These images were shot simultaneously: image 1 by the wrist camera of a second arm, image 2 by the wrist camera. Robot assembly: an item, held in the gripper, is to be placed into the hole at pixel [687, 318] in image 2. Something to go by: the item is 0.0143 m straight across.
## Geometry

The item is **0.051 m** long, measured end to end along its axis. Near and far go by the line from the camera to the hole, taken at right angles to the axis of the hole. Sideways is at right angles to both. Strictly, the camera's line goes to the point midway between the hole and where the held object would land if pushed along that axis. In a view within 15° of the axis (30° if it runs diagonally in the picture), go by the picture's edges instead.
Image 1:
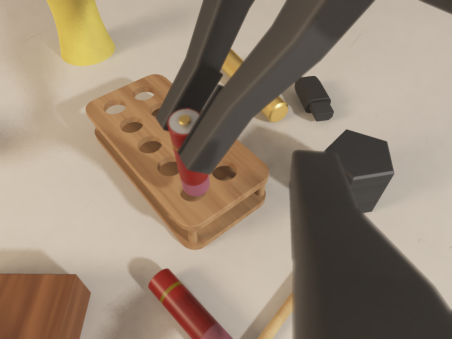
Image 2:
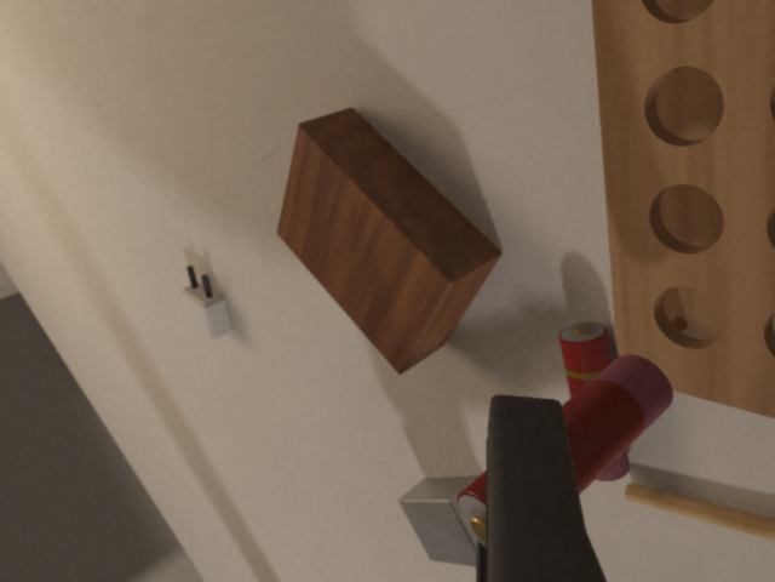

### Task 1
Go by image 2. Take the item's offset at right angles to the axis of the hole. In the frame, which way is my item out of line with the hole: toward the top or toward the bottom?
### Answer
bottom

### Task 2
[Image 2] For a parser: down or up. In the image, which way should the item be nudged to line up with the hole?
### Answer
up

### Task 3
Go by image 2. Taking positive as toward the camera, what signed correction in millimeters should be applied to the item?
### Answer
+8.2 mm

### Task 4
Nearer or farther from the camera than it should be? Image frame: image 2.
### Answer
farther

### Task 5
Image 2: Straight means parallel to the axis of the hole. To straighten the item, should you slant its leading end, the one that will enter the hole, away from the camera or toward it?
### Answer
away

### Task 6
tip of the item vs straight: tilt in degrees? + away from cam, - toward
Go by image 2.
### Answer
-6°
